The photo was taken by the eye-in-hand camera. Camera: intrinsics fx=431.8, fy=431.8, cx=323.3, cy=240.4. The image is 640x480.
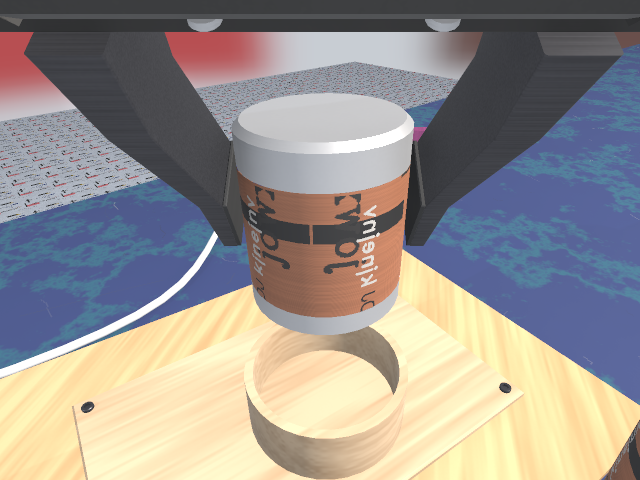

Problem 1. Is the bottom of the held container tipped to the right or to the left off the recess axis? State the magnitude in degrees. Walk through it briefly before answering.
Bottom at (325, 288)
50 mm back along its center line: (323, 148)
If it were straight, that would be at (324, 147)
The difference has a component of 1.7 px to the left
At about 3.54 px/mm, that's 1.7 / 3.54 = 0.5 mm
Its top leans asin(0.5 / 50) = 1° that way, so its bottom points to the right
Answer: right, 1°

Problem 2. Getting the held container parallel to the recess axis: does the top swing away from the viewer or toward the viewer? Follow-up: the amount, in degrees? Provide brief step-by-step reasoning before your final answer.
Bottom at (325, 288)
50 mm back along its center line: (323, 148)
If it were straight, that would be at (324, 147)
The difference has a component of 0.7 px toward the viewer
At about 1.22 px/mm, that's 0.7 / 1.22 = 0.6 mm
Its top leans asin(0.6 / 50) = 1° that way, so its bottom points away from the viewer
Answer: away, 1°

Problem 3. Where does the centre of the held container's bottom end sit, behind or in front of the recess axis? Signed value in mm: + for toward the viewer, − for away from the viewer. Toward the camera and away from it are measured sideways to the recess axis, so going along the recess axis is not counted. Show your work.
Bottom at (325, 288), recess at (326, 364)
Gap along the axis ≈ 32.1 mm
Pushed straight in, it lands at (326, 354)
Its miss has a component of 9.9 px away from the viewer
Scale that way ≈ 2.01 px/mm
Offset = 9.9 / 2.01 = 4.9 mm
Answer: -4.9
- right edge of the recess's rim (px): (398, 364)
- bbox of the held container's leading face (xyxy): [260, 251, 391, 335]
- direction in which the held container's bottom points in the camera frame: [0.02, 0.84, 0.54]
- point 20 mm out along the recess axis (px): (325, 324)
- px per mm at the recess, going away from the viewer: 2.1
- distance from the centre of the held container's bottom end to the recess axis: 4.9 mm
